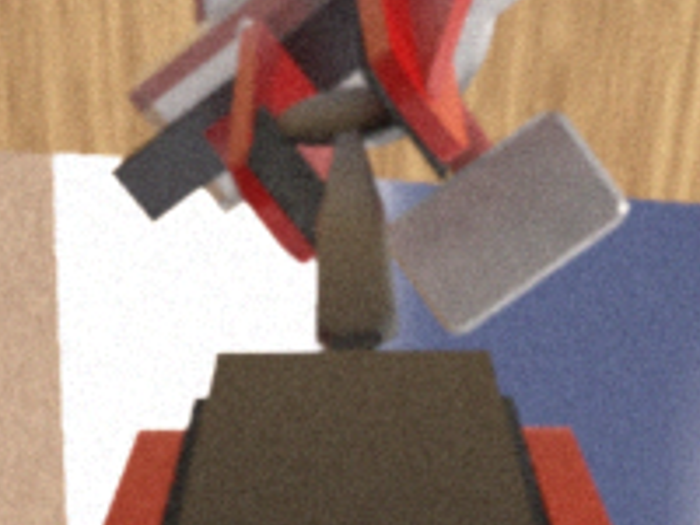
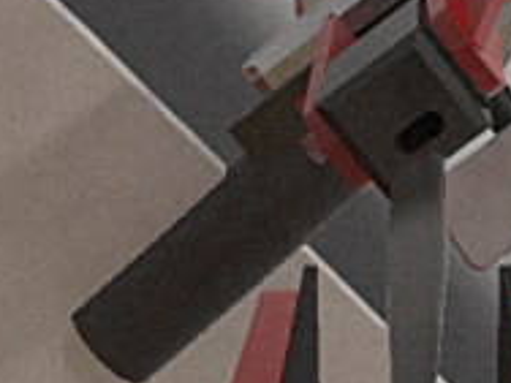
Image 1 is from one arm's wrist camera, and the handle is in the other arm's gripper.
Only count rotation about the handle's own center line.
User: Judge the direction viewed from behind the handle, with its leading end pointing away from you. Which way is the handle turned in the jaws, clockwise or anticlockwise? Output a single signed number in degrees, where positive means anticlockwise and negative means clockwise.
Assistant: 28

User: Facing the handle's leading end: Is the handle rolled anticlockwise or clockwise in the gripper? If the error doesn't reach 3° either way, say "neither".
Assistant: clockwise
